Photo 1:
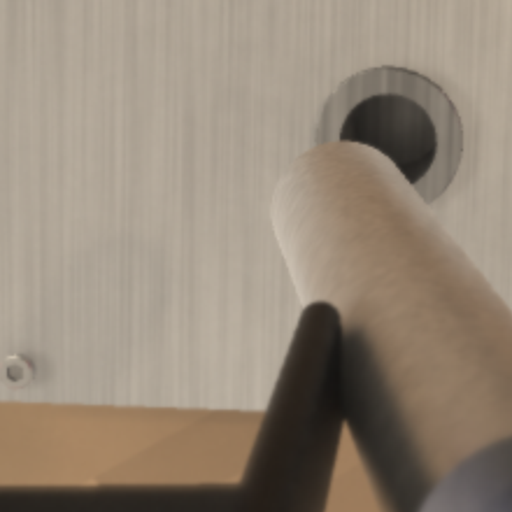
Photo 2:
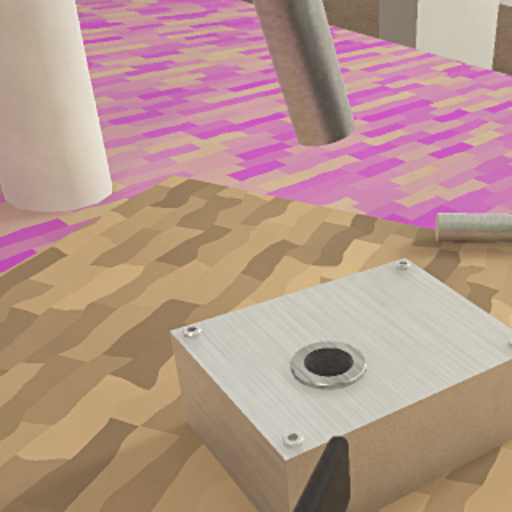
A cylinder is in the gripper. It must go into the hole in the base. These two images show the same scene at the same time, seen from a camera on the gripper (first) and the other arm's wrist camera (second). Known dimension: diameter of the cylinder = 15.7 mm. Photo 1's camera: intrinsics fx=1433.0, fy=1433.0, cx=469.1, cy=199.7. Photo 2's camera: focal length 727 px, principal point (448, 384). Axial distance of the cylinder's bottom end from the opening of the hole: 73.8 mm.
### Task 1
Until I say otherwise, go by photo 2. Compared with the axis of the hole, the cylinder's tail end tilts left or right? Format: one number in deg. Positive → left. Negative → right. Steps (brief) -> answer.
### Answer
Tip at (326, 133)
20 mm back along its center line: (303, 54)
If it were straight, that would be at (324, 52)
The difference has a component of 21.1 px left
At about 4.12 px/mm, that's 21.1 / 4.12 = 5.1 mm
Its tail end leans asin(5.1 / 20) = 15° that way, so its tip points right
Answer: 15
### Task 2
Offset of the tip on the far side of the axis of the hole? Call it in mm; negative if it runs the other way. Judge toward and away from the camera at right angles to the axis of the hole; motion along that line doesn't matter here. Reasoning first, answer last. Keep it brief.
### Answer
Tip at (326, 133), hole at (328, 361)
Gap along the axis ≈ 73.8 mm
Pushed straight in, it lands at (331, 360)
Its miss has a component of 1.6 px away from the camera
Scale that way ≈ 1.8 px/mm
Offset = 1.6 / 1.8 = 0.9 mm
Answer: 0.9
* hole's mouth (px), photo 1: (388, 142)
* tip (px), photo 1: (341, 209)
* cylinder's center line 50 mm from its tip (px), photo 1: (433, 371)
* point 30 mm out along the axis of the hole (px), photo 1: (376, 163)
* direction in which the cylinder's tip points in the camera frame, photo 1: [-0.23, -0.25, 0.94]
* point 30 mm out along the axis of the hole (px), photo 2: (326, 280)
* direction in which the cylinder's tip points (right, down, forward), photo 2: [0.17, 0.74, 0.65]
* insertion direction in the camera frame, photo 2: [-0.08, 0.79, 0.61]
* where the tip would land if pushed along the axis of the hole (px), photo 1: (380, 143)
